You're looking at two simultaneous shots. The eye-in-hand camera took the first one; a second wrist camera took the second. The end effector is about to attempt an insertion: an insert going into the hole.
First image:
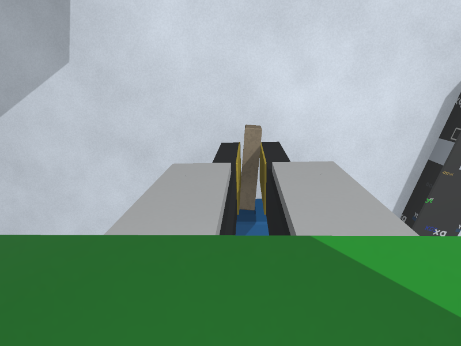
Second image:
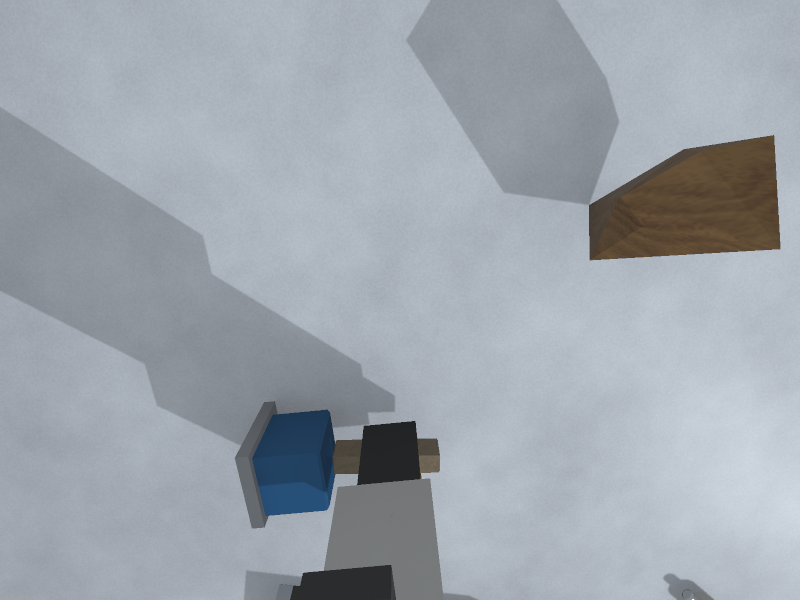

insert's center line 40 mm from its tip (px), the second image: (437, 455)
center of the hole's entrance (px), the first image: (245, 208)
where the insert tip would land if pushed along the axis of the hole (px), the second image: (330, 457)
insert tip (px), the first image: (246, 205)
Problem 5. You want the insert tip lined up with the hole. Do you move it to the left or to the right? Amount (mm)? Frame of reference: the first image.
0 mm
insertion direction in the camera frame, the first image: [0.03, 0.95, 0.31]
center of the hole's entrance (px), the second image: (330, 456)
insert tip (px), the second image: (334, 456)
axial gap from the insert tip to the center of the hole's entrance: 2 mm
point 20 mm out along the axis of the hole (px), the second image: (381, 451)
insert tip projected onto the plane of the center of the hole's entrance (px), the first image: (246, 208)
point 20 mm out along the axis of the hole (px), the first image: (245, 171)
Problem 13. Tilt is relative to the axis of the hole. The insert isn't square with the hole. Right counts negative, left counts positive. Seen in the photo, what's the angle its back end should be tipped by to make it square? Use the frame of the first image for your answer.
5°
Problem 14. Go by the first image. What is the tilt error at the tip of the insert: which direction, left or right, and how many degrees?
Left, 5°
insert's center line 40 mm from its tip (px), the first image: (253, 127)
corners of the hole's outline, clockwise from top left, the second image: (330, 437), (333, 456), (329, 475), (326, 456)
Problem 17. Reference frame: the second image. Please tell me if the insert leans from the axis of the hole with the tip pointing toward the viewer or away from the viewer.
toward
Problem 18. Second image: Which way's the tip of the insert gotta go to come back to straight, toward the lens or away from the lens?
Away
